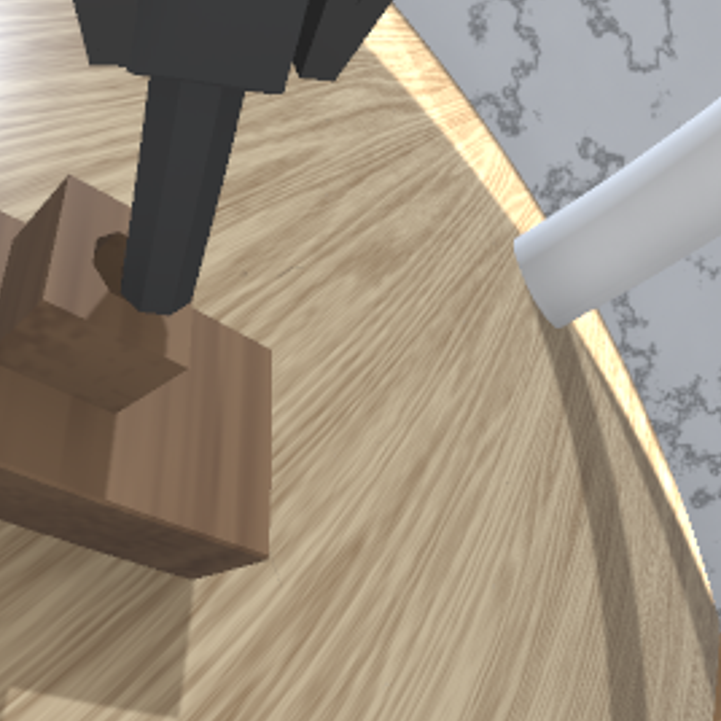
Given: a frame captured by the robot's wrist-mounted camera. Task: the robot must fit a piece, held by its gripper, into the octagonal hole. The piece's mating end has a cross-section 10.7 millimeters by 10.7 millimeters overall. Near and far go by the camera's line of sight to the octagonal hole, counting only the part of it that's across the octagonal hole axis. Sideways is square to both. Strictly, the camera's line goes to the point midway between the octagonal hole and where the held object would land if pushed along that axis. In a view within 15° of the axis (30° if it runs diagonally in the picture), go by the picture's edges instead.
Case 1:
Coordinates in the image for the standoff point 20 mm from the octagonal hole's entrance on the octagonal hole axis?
(209, 196)
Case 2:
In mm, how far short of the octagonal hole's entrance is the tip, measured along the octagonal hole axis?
2 mm
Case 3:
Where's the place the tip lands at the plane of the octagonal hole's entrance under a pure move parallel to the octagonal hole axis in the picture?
(146, 296)
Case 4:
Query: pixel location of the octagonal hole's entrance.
(128, 267)
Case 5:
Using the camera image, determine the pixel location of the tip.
(156, 288)
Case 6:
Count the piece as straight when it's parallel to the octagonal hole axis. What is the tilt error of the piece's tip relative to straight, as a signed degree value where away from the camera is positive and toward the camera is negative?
+15°
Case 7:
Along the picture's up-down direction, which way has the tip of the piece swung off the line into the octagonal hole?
Downward
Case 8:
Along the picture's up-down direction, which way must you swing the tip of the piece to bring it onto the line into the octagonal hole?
Upward
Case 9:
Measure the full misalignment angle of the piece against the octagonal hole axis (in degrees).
29
